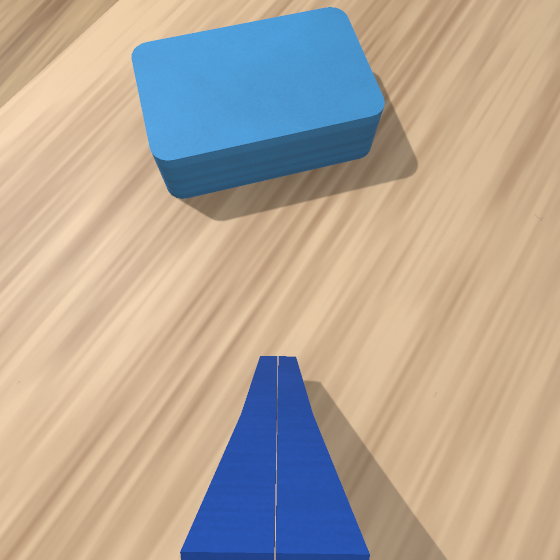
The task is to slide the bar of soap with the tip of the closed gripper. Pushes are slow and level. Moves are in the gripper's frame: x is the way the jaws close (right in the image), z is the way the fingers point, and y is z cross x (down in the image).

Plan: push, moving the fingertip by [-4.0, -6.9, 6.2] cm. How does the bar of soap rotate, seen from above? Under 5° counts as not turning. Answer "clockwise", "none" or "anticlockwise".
clockwise

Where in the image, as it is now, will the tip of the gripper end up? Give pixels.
[176, 122]

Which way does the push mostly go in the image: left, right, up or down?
up

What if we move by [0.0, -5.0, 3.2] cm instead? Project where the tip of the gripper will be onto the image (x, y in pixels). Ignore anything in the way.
[280, 188]

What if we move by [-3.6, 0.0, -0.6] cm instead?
[153, 382]
